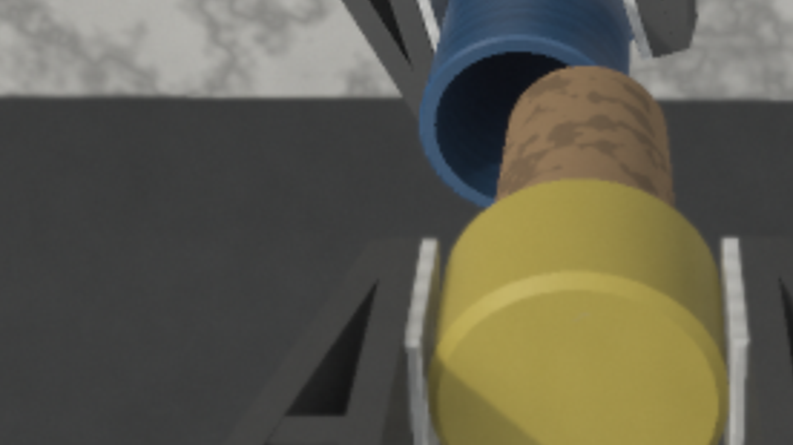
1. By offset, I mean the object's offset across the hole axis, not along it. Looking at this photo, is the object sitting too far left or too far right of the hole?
It's sitting too far right.
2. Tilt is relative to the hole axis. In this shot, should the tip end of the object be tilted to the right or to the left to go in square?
It should be tilted to the right.
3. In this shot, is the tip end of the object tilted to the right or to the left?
It's tilted to the left.
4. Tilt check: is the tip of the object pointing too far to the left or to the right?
left
